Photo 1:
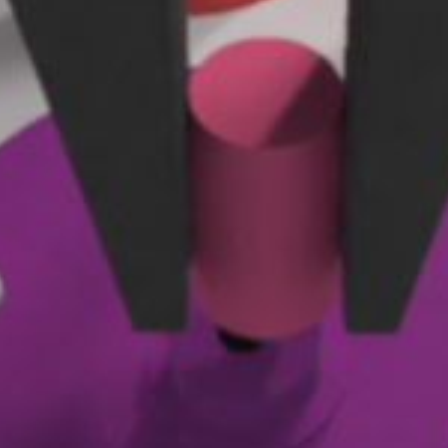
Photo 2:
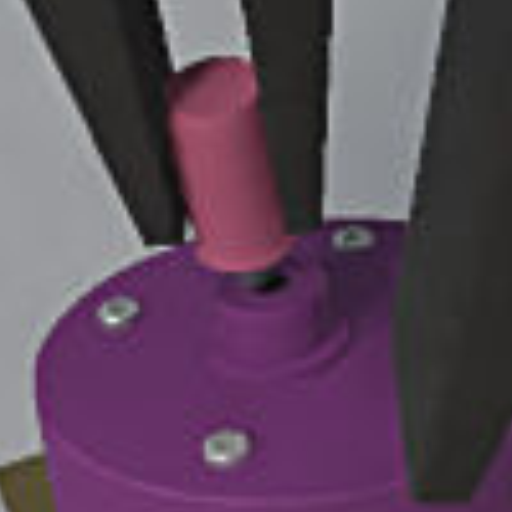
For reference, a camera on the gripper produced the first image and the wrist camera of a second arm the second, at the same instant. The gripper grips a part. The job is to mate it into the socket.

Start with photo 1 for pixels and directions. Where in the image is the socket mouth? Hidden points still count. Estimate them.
(243, 328)
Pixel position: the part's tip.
(265, 321)
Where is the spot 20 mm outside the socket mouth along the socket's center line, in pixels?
(228, 209)
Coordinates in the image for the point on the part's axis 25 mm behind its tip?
(266, 100)
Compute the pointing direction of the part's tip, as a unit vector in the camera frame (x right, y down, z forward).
[0.00, 0.66, 0.75]
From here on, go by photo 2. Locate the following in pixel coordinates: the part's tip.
(253, 275)
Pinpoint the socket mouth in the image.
(270, 283)
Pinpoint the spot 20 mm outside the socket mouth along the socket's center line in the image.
(251, 119)
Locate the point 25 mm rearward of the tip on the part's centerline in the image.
(214, 93)
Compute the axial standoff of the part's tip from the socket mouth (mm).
1 mm
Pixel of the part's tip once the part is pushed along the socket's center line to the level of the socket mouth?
(254, 284)
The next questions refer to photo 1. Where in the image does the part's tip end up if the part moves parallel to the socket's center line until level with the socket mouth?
(266, 327)
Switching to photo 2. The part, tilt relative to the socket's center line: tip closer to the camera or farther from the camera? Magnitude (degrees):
Farther, 12 degrees
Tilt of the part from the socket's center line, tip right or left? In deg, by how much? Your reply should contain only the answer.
Right, 4 degrees
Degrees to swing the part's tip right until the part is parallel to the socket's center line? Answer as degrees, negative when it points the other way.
-4
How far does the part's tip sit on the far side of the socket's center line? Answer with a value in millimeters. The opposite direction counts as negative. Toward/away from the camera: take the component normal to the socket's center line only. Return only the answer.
0
